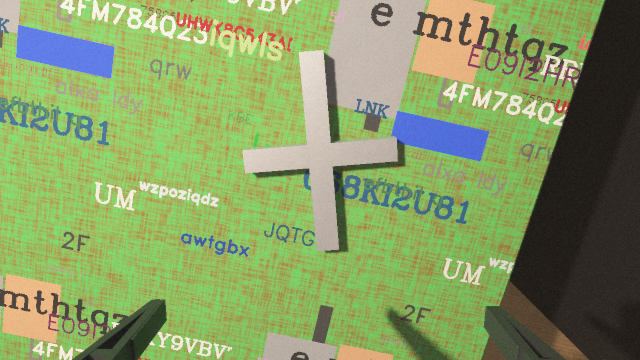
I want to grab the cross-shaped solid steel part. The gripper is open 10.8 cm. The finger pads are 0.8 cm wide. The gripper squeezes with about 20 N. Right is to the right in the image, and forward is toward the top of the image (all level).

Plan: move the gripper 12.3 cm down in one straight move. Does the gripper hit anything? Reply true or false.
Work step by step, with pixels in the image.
Path of the gripper's tip: (324, 313) to (325, 212)
Height above the table: 16.2 cm to 4.0 cm
Nothing is in the way.
Answer: false
